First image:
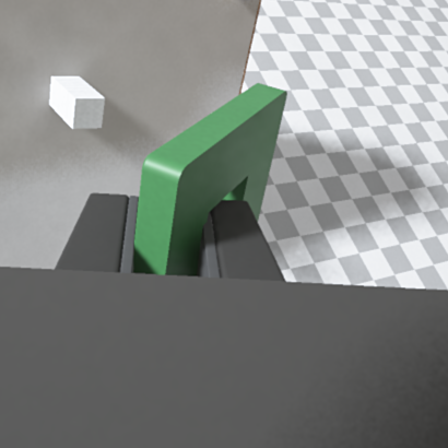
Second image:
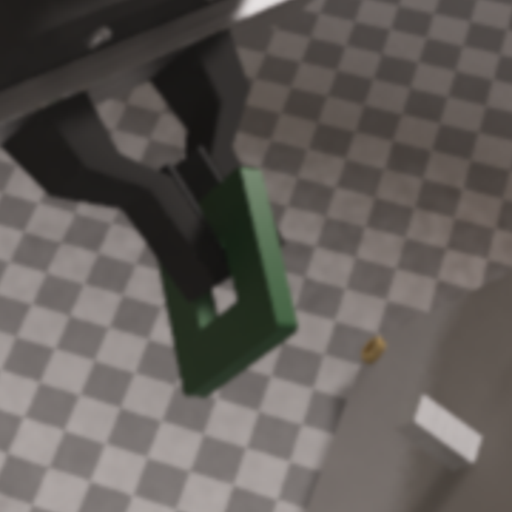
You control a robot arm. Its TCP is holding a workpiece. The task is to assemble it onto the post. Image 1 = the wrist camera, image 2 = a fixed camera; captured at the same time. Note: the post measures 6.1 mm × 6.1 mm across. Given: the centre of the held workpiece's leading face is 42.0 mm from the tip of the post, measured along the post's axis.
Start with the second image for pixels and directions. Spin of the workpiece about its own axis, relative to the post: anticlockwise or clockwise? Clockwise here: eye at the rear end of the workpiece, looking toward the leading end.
anticlockwise
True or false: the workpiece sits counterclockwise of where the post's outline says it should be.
True.
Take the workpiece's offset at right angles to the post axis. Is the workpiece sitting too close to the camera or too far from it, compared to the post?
Too far
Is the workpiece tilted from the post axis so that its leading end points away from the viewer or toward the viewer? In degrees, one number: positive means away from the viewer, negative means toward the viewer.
+21
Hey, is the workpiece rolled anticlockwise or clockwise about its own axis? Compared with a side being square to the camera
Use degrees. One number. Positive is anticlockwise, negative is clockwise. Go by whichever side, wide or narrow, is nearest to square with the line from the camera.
+28
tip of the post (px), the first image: [88, 113]
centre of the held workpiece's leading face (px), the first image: [192, 220]
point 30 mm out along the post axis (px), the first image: [157, 179]
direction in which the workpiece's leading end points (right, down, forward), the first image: [-0.85, -0.35, 0.40]
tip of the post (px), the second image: [408, 411]
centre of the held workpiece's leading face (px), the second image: [232, 285]
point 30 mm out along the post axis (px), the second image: [284, 322]
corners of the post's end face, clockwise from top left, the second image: [402, 403], [423, 394], [414, 420], [393, 429]
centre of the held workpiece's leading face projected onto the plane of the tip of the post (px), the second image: [406, 411]
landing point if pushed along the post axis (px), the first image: [86, 117]
